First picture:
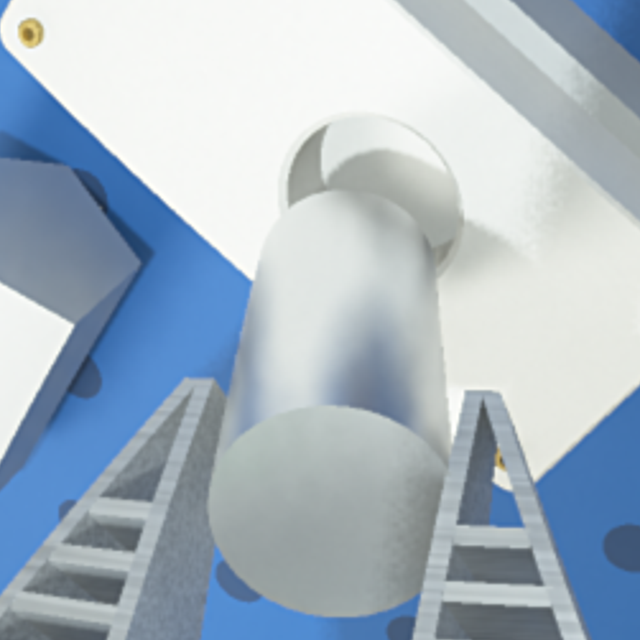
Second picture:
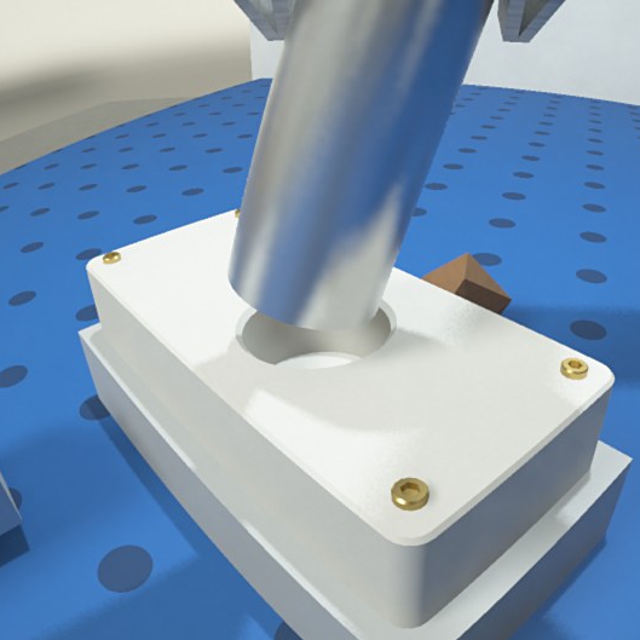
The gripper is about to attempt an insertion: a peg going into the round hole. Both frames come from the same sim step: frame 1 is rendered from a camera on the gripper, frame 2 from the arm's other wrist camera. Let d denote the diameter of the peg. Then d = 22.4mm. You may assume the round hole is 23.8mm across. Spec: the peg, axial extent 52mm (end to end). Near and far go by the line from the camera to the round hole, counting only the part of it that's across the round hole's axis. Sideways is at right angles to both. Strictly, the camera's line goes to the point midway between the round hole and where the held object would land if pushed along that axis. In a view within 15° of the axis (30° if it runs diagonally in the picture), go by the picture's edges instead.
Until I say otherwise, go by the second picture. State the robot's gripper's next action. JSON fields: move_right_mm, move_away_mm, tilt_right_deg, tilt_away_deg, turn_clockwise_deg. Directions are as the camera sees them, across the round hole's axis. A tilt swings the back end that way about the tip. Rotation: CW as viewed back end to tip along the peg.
{"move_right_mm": 1.3, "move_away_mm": 5.1, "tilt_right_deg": -18, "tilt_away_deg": 3, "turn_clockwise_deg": 0}
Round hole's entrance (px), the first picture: (368, 207)
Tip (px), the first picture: (346, 275)
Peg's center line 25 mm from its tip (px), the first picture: (340, 371)
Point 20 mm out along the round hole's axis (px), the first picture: (312, 272)
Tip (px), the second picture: (303, 284)
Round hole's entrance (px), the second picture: (315, 321)
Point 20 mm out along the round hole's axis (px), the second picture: (307, 201)
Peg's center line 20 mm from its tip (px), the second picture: (342, 154)
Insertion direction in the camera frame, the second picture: [-0.01, 0.84, 0.55]
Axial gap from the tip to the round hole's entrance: 9.4 mm
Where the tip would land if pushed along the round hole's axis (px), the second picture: (308, 339)
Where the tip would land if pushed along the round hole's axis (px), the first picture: (370, 245)
